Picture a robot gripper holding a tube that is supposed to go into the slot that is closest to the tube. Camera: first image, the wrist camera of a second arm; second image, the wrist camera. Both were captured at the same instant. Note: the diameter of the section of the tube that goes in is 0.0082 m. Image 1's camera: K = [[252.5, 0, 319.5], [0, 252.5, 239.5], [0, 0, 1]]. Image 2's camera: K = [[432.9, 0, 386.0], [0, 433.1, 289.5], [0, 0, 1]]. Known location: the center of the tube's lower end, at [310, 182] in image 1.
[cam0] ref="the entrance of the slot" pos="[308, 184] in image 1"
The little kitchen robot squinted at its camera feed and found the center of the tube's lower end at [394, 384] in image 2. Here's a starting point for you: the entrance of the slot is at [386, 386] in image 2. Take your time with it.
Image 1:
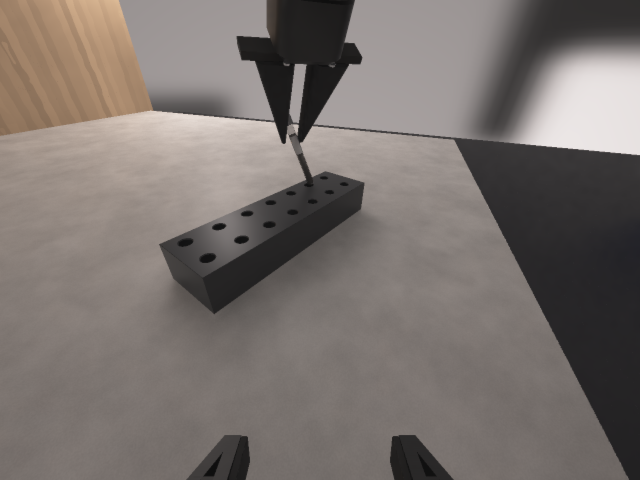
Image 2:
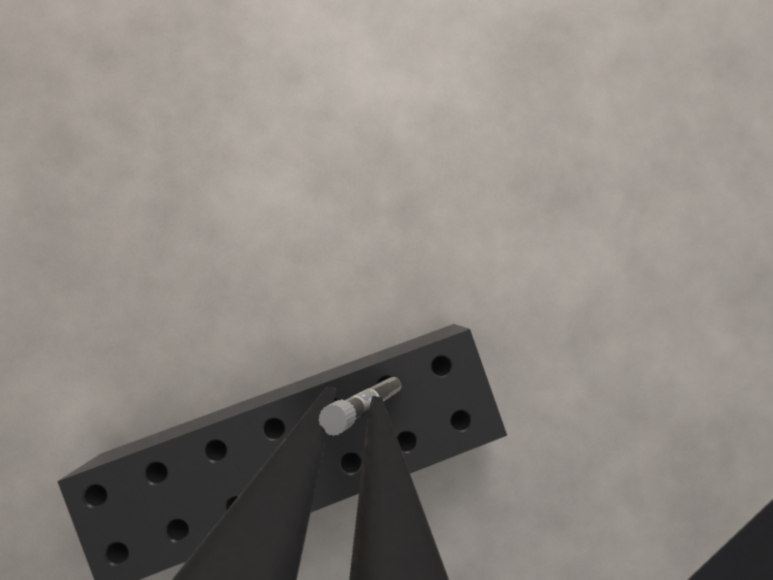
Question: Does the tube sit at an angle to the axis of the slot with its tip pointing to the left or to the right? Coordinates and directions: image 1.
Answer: right
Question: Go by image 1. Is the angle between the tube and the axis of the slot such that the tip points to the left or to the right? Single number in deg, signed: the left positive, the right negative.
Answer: -19
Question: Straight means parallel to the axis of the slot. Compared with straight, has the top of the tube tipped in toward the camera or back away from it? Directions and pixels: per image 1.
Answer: It has tipped 8 degrees in toward the camera.
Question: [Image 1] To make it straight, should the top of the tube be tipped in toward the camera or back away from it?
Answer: It should be tipped 8 degrees back away from the camera.
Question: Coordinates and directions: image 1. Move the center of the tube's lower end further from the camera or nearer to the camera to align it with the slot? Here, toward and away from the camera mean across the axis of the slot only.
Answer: nearer
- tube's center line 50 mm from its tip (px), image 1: [295, 143]
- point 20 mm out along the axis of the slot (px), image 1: [308, 168]
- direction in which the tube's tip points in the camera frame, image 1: [0.30, 0.69, 0.66]
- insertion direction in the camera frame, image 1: [-0.03, 0.82, 0.57]
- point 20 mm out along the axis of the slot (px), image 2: [390, 396]
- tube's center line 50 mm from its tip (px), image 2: [361, 403]
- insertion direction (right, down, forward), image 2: [-0.08, 0.01, 1.00]
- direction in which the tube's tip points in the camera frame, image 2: [0.28, 0.06, 0.96]
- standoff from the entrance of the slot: 1 mm
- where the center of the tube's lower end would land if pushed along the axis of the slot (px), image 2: [393, 384]
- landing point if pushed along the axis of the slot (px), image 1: [310, 183]
